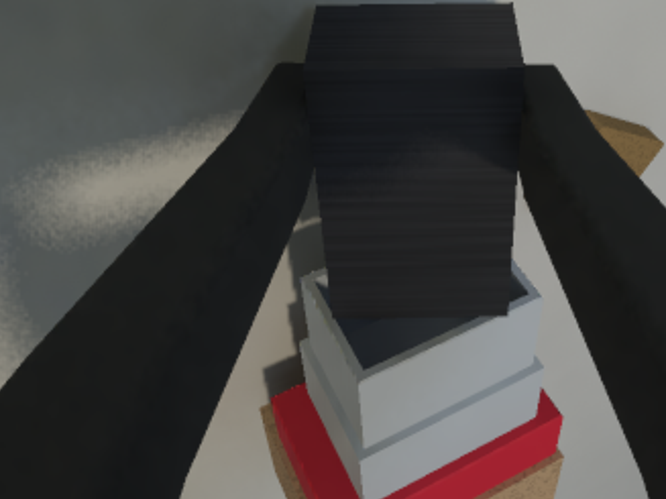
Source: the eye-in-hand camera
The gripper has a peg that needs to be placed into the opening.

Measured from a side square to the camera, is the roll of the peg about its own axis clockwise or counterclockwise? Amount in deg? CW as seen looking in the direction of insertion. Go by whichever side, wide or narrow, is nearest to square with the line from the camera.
clockwise, 1 degree
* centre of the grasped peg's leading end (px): [420, 278]
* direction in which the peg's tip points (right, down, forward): [0.01, 0.80, 0.60]
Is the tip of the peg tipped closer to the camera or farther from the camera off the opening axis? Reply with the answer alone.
closer
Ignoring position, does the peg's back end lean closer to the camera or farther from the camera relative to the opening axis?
farther
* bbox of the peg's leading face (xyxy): [332, 240, 507, 319]
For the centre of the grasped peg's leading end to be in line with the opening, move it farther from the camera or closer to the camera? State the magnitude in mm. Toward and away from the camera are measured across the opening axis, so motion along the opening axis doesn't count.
farther, 0.4 mm
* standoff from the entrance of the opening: 3.5 mm
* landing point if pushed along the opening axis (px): [420, 288]
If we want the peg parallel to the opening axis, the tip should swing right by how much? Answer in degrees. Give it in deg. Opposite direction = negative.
-1
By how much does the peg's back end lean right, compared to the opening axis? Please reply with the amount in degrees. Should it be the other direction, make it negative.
-1
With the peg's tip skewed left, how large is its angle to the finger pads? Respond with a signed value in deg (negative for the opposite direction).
-1
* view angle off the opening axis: 37 degrees
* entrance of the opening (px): [420, 286]
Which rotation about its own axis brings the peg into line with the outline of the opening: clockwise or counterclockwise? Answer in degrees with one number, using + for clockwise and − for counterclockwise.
-28
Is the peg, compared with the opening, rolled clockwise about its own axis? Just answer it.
yes
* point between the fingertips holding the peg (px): [416, 100]
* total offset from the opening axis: 0.5 mm
